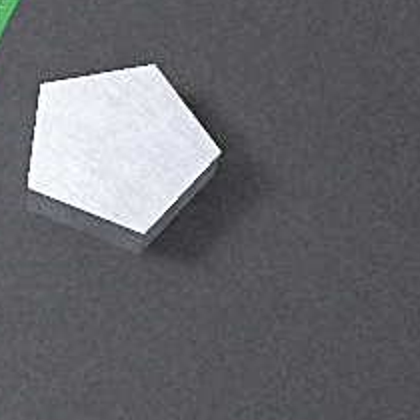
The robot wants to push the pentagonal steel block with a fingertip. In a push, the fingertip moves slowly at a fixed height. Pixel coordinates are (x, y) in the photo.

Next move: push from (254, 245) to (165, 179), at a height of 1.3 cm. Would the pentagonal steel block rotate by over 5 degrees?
No
